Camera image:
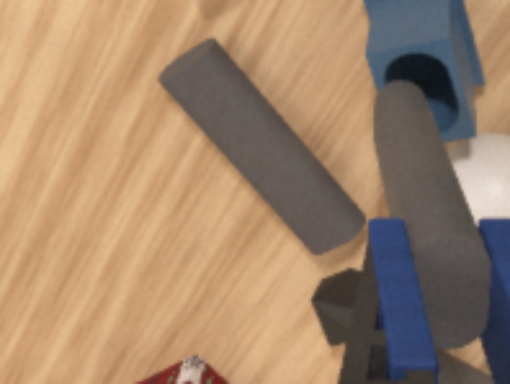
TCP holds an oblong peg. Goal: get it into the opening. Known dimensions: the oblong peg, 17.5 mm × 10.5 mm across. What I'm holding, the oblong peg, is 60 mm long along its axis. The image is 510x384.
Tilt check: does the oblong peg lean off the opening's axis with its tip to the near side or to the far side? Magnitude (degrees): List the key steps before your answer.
Tip at (399, 121)
50 mm back along its center line: (438, 252)
If it were straight, that would be at (382, 314)
The difference has a component of 57.8 px to the near side
At about 4.96 px/mm, that's 57.8 / 4.96 = 11.7 mm
Its tail end leans asin(11.7 / 50) = 14° that way, so its tip points to the far side
Final answer: Far side, 14°
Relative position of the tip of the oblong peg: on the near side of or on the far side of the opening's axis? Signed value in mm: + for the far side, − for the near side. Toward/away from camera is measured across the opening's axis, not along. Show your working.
Tip at (399, 121), opening at (421, 96)
Gap along the axis ≈ 2.4 mm
Pushed straight in, it lands at (400, 114)
Its miss has a component of 20.1 px to the far side
Scale that way ≈ 4.12 px/mm
Offset = 20.1 / 4.12 = 4.9 mm
Final answer: 4.9
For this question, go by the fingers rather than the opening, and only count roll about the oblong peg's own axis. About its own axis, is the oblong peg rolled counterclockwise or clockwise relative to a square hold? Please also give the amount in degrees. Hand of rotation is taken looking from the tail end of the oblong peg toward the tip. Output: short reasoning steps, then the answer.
Across its tip, its midline runs from (373, 121) to (425, 121)
Square in the fingers, that would run from (373, 121) to (425, 121)
So it's rolled about 0°
Final answer: 0°
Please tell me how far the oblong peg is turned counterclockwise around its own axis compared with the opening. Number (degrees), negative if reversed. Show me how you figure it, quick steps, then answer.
Across its tip, its midline runs from (373, 121) to (425, 121)
Matched to the opening, that would run from (374, 128) to (425, 114)
So it's rolled about 17° clockwise
Final answer: -17
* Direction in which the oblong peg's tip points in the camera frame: [0.00, -0.24, 0.97]
